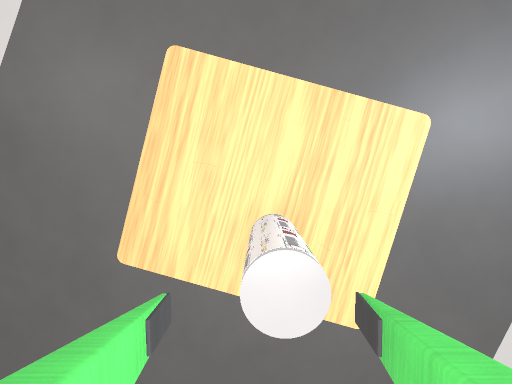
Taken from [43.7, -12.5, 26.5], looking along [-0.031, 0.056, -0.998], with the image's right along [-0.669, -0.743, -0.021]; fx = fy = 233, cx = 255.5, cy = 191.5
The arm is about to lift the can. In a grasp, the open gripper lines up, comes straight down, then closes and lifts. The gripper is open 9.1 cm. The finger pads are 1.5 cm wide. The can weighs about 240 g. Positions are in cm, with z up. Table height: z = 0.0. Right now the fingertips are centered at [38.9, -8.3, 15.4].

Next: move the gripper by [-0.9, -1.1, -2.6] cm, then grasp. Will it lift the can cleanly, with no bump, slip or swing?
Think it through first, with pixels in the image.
Open fingertips: [210, 283] and [360, 283]
Their height above the table: 12.7 cm
Way in: clear.
The fingers overlap it by 0.7 cm from their tips.
Width at the pads: 5.2 cm
Once gripped, the pads press on it head-on.
Weight: about 240 g
Center of mass: [277, 256], 0.4 cm horizontally from the middle of where it's gripped
The pads can hold that.
Answer: Yes.

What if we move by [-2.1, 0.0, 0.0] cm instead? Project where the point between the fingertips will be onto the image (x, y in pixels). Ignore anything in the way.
[289, 337]

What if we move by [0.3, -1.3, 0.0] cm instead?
[278, 285]
